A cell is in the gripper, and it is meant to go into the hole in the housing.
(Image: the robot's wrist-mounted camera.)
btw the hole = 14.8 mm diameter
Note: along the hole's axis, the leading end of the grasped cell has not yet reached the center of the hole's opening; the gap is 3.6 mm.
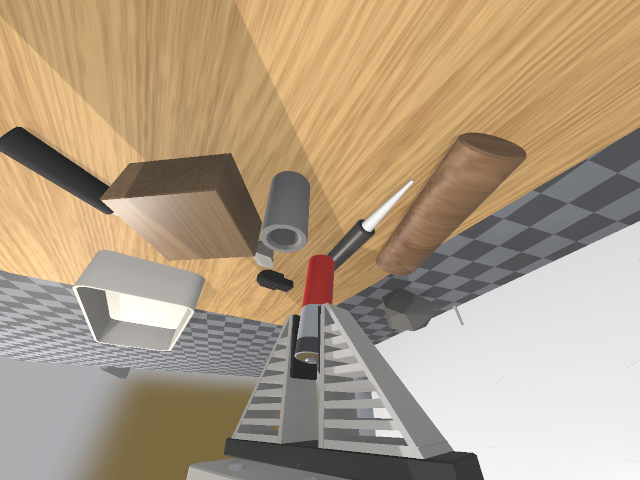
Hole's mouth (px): (284, 239)
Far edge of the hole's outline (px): (284, 248)
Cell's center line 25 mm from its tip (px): (317, 303)
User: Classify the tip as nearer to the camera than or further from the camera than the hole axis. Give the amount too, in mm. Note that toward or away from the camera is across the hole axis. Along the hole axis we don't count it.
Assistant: 14 mm further
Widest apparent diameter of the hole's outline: 29 px
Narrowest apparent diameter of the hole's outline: 17 px
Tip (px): (321, 262)
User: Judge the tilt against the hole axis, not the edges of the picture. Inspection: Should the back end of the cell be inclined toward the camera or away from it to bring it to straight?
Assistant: The back end should be inclined 5° away from the camera.
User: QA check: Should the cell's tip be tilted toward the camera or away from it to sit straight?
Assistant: The tip should be tilted 5° toward the camera.
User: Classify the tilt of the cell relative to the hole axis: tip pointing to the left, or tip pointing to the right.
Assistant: Right
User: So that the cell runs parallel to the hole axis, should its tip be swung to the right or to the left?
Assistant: Left
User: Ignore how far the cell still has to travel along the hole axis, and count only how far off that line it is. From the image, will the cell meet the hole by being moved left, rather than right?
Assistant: Yes
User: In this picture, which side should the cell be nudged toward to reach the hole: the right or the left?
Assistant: It should be nudged toward the left.
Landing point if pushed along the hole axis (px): (321, 256)
